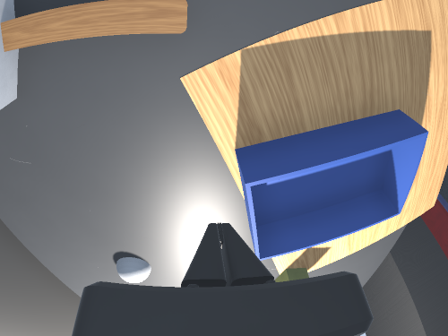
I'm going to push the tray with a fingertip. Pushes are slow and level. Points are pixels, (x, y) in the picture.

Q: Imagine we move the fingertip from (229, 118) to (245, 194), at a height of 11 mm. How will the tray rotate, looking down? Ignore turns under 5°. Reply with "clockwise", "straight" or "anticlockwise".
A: anticlockwise
